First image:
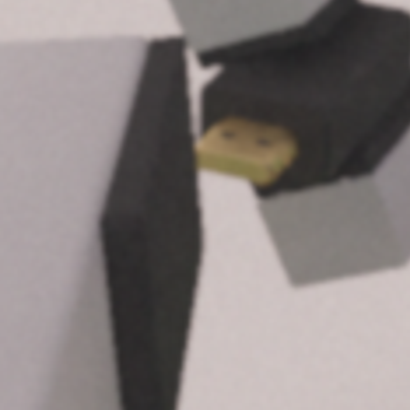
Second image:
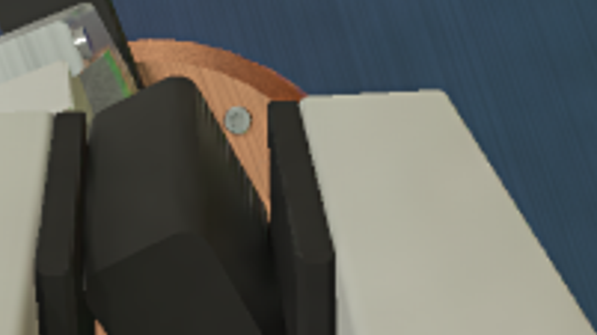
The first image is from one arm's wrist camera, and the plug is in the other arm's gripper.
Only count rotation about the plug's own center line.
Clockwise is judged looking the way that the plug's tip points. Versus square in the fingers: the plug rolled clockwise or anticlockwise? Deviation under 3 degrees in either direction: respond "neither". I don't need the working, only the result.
anticlockwise
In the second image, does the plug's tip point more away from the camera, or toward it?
away
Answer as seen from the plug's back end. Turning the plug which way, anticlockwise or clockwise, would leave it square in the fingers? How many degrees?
clockwise, 25.4 degrees
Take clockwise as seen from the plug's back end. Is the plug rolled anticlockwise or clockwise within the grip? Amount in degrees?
anticlockwise, 25.4 degrees
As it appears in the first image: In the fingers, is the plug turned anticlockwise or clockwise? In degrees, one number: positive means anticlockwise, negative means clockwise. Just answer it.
-25.4
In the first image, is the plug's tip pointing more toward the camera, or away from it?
toward
